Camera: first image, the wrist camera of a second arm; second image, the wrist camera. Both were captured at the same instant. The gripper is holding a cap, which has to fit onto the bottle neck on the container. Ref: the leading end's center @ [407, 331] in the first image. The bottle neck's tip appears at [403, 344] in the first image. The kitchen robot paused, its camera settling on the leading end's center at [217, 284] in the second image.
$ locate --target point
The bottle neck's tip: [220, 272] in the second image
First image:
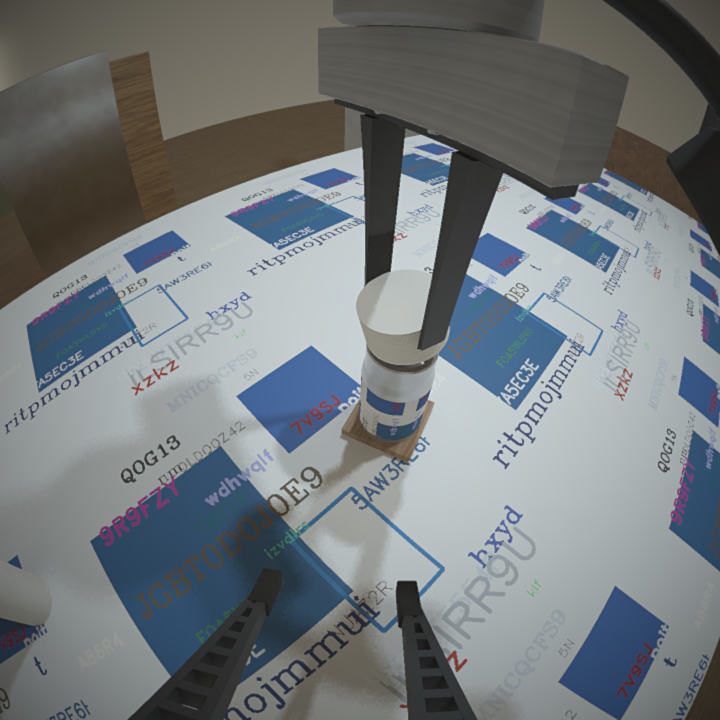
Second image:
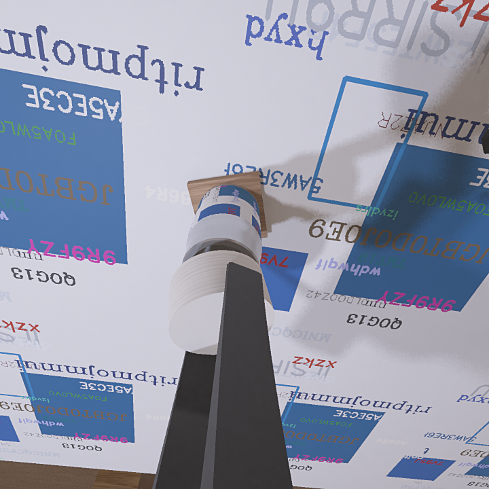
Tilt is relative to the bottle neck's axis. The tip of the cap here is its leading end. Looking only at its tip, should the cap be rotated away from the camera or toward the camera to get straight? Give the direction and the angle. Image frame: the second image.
Away from the camera, 8°
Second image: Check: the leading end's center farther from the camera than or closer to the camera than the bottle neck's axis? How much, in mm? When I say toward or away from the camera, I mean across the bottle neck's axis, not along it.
0 mm
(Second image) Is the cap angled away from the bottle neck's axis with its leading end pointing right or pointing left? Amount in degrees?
12° left
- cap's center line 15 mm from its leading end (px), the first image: [403, 313]
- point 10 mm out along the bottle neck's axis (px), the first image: [405, 333]
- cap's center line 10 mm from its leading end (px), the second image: [219, 299]
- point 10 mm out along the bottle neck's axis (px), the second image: [219, 283]
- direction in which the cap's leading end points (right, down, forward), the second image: [-0.18, -0.64, 0.74]
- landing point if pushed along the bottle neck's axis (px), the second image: [219, 271]
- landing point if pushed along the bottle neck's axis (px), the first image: [404, 344]
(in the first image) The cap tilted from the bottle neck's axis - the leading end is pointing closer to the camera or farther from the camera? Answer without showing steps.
farther
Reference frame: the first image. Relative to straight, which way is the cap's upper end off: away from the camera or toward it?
Its upper end is off toward the camera.
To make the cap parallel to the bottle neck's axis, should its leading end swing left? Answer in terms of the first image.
yes
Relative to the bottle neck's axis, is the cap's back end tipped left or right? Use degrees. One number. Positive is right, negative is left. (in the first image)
-13
